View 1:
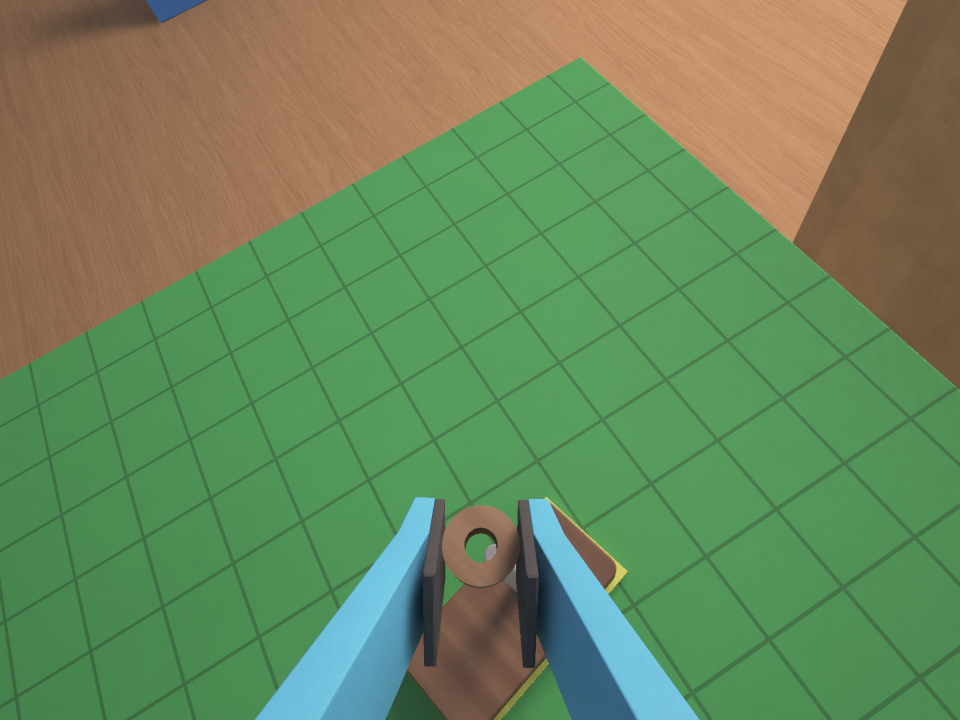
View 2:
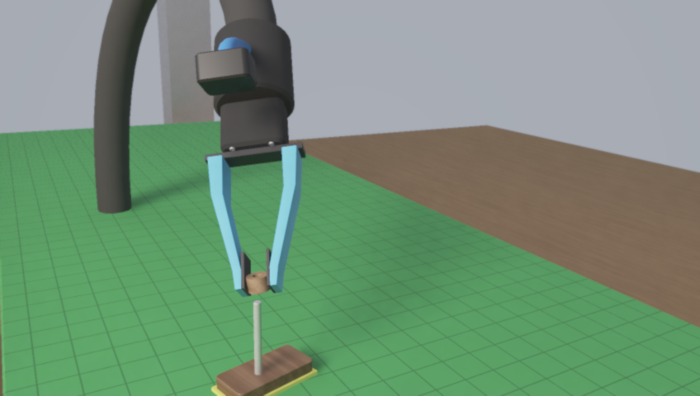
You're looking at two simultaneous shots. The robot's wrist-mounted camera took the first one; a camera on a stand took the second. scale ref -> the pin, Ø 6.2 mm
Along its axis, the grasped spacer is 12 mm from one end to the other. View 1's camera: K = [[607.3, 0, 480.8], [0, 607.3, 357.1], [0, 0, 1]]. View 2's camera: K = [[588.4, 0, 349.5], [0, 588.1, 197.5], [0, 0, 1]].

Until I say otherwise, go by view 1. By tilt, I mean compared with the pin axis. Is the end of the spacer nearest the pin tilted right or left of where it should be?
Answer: left
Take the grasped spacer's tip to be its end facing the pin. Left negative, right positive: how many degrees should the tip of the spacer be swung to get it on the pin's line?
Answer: 9°
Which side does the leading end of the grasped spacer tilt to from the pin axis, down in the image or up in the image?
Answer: Up
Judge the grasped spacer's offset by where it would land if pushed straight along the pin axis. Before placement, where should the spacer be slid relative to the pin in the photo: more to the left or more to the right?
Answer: It should be slid more to the right.
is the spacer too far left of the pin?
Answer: yes
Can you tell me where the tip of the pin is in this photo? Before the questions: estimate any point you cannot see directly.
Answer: (495, 556)
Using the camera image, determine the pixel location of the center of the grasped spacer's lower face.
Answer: (480, 549)
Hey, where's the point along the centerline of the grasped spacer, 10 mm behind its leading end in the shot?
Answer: (480, 545)
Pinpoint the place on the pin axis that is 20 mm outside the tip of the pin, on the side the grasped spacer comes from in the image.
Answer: (483, 542)
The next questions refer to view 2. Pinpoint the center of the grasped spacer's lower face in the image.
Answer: (259, 290)
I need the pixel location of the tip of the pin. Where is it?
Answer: (257, 301)
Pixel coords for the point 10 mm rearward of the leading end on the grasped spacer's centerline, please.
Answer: (257, 278)
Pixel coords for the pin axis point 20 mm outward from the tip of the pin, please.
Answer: (256, 278)
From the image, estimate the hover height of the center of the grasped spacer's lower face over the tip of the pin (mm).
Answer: 10.3 mm
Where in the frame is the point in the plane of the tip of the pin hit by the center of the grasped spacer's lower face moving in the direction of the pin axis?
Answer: (259, 302)
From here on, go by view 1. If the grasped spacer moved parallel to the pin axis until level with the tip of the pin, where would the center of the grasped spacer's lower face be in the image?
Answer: (487, 556)
